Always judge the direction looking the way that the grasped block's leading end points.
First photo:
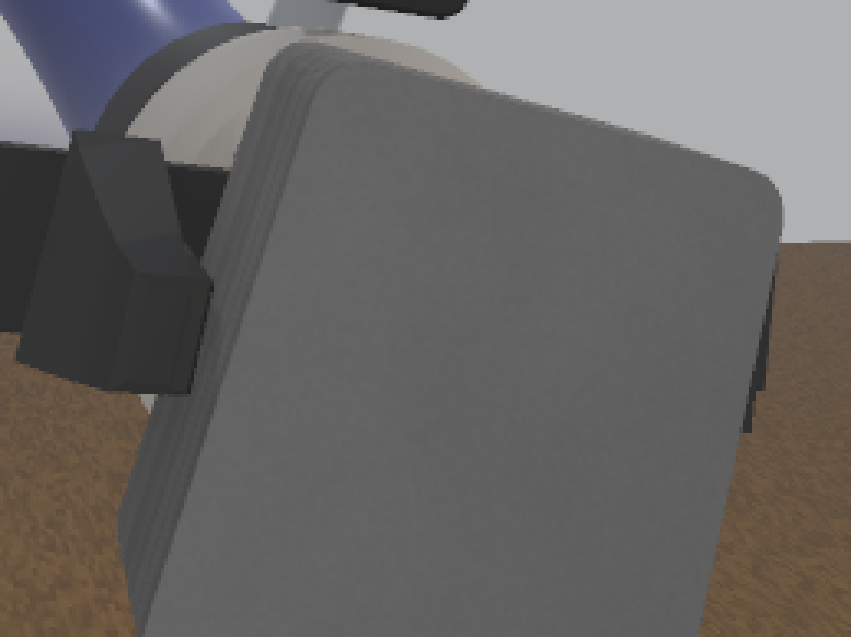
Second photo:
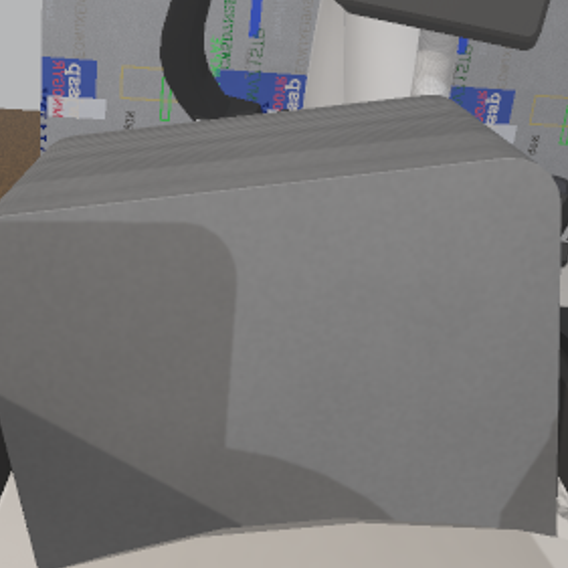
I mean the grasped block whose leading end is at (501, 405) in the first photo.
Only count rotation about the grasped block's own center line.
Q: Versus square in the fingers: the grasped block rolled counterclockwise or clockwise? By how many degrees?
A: Counterclockwise, 6°
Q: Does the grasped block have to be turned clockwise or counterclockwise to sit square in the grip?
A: Clockwise
